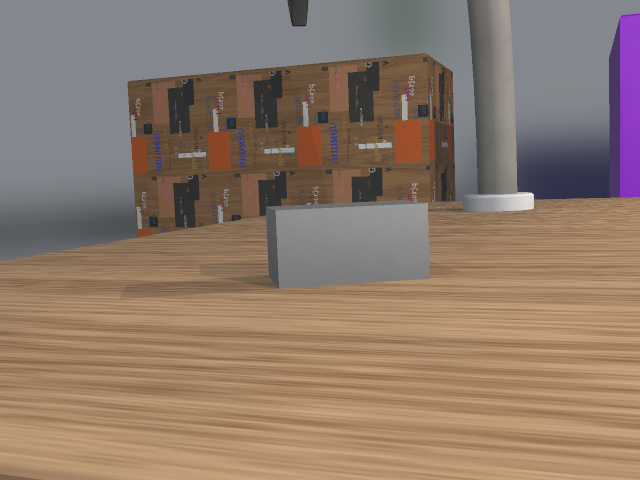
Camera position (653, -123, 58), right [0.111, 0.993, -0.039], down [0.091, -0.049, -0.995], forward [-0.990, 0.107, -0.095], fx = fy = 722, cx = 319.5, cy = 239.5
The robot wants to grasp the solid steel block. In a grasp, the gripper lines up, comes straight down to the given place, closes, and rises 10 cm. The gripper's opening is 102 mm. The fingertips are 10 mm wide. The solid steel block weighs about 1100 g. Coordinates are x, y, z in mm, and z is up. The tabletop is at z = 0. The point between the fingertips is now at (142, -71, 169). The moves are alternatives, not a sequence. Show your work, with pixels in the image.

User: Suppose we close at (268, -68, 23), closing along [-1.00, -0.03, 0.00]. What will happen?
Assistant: Open fingertips: (329, 229) and (363, 245)
Their height above the table: 23 mm
Way in: clear.
The fingers overlap it by 17 mm from their tips.
Width at the pads: 46 mm
Once gripped, the pads press on it head-on.
Weight: about 1100 g
Center of mass: (344, 241), 1 mm horizontally from the middle of where it's gripped
The pads can hold that.
Answer: It's held firmly, and lifts cleanly.

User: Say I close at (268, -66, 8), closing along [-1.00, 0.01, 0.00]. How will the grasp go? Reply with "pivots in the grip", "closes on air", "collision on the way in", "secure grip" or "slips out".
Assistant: Open fingertips: (337, 252) and (364, 275)
Their height above the table: 8 mm
Way in: clear.
The fingers overlap it by 31 mm from their tips.
Width at the pads: 46 mm
Once gripped, the pads press on it head-on.
Weight: about 1100 g
Center of mass: (344, 241), 2 mm horizontally from the middle of where it's gripped
The pads can hold that.
Answer: secure grip
